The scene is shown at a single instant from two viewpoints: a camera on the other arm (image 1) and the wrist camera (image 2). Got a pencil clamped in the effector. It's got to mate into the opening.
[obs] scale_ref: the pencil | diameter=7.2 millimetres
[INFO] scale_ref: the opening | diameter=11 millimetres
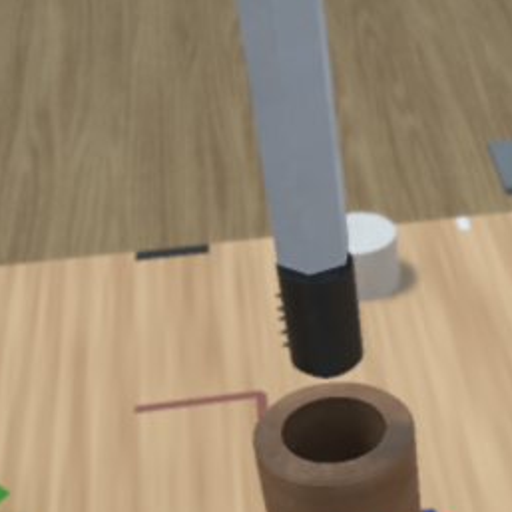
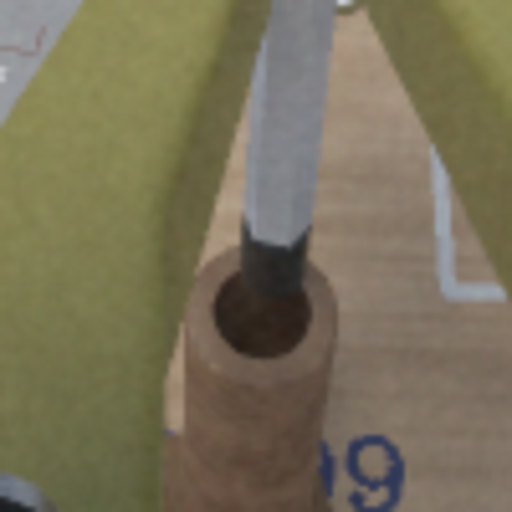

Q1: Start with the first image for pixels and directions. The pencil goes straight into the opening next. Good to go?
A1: Yes. It's lined up and straight, so push it straight in.
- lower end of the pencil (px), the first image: [328, 362]
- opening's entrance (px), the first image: [333, 429]
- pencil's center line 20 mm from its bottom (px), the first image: [304, 182]
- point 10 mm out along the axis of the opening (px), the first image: [323, 352]
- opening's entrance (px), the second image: [262, 311]
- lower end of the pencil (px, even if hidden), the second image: [272, 271]
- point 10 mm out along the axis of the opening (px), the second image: [265, 271]
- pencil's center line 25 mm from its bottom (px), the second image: [282, 157]
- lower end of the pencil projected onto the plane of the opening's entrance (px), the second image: [269, 309]
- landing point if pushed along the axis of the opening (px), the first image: [337, 433]
